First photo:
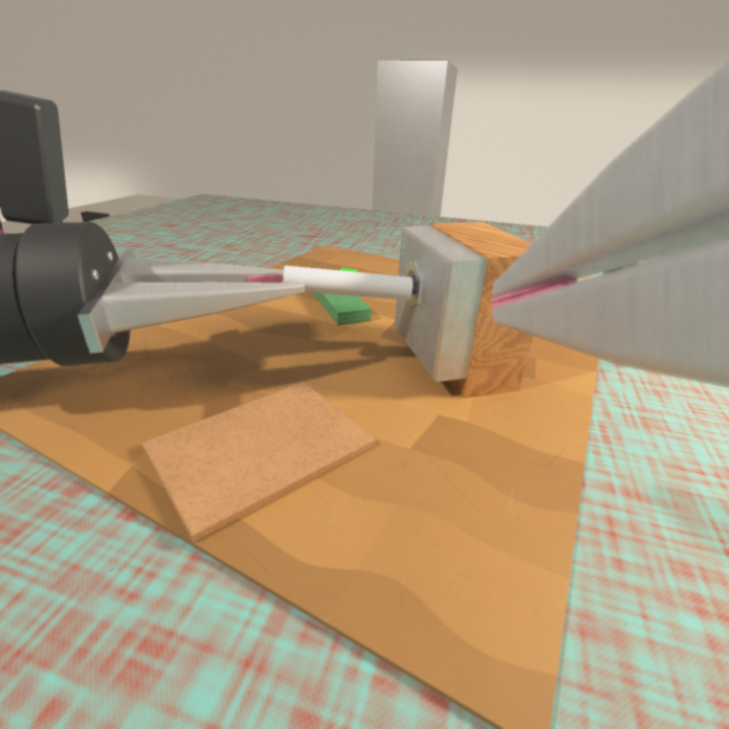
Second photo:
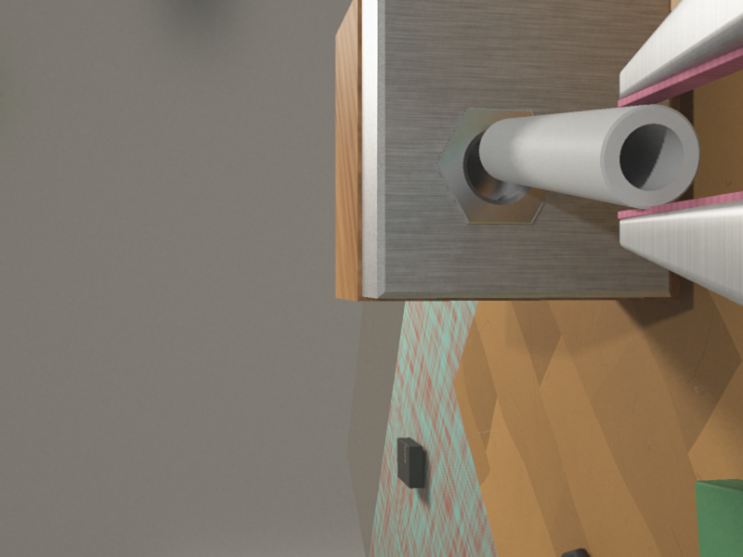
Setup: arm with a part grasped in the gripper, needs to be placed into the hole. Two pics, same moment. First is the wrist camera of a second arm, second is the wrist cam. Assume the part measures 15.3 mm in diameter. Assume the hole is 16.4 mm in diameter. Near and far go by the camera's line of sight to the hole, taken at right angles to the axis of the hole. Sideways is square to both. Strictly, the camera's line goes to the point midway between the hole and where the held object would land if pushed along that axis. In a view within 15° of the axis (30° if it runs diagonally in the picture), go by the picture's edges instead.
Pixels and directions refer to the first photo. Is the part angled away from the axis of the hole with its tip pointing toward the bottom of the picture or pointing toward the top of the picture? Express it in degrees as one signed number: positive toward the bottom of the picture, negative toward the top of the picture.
8

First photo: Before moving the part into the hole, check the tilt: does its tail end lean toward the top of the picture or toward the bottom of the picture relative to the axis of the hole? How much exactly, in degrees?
up, 8 degrees

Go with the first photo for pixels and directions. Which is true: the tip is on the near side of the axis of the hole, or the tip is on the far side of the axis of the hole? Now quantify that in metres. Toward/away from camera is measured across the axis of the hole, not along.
near side, 0.003 m

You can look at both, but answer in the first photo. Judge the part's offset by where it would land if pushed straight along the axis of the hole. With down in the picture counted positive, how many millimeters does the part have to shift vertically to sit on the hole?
-3 mm

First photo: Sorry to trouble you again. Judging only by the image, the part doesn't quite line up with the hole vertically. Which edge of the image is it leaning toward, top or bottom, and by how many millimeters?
Bottom, 3 mm

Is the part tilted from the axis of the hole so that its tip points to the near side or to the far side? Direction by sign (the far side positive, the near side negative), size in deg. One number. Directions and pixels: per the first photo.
-7
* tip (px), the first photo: x=409, y=288
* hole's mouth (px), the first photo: x=411, y=284
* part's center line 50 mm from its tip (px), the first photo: x=334, y=282
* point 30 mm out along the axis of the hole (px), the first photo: x=368, y=287
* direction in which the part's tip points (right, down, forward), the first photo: [0.99, 0.06, 0.14]
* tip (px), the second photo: x=510, y=150
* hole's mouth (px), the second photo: x=500, y=166
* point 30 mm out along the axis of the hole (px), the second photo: x=548, y=147
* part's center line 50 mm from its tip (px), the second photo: x=578, y=153
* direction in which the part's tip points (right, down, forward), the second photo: [-0.09, -0.17, 0.98]
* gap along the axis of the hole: 0.003 m
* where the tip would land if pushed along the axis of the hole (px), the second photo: x=506, y=151
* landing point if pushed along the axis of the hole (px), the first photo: x=413, y=288

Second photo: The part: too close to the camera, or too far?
Too far

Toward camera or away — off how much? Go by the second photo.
3 mm away from the camera.
